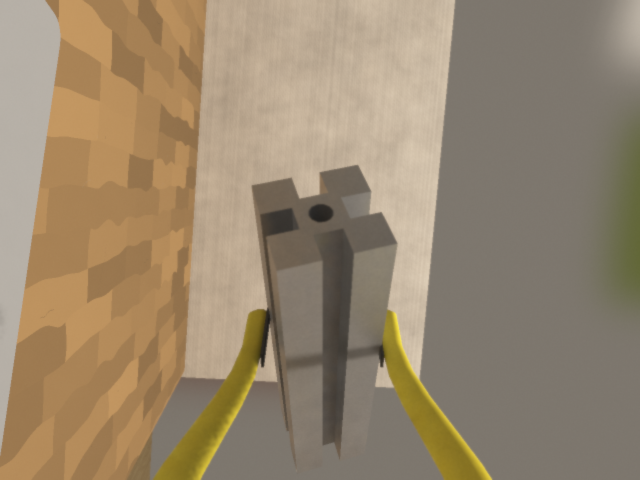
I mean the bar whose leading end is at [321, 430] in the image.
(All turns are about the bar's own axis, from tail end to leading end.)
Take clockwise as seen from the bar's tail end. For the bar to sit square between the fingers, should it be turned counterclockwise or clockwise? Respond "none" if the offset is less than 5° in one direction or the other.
Clockwise

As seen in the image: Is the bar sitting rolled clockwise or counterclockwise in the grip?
Counterclockwise
